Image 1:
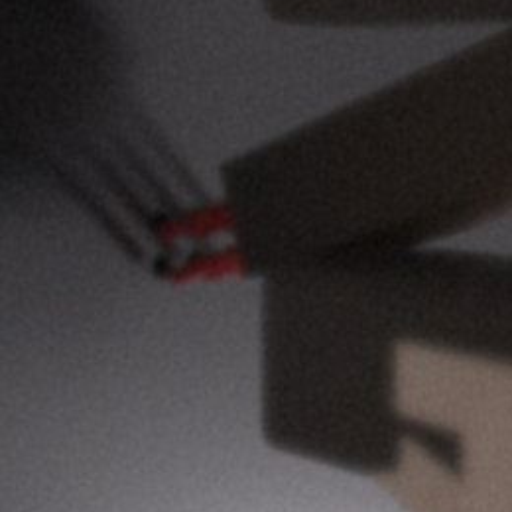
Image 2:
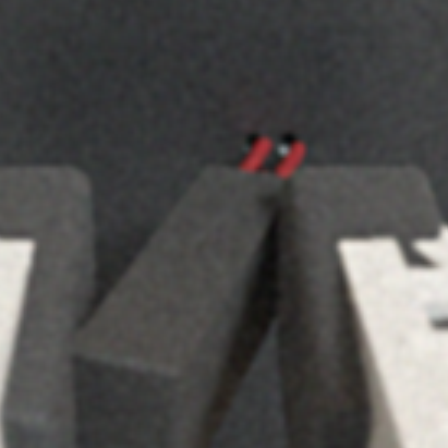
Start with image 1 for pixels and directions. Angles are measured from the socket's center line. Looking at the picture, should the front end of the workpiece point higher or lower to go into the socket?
higher
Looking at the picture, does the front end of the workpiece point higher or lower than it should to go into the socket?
lower
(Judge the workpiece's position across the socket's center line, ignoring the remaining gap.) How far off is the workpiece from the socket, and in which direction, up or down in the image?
1 mm down
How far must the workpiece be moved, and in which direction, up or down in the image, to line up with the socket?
1 mm up
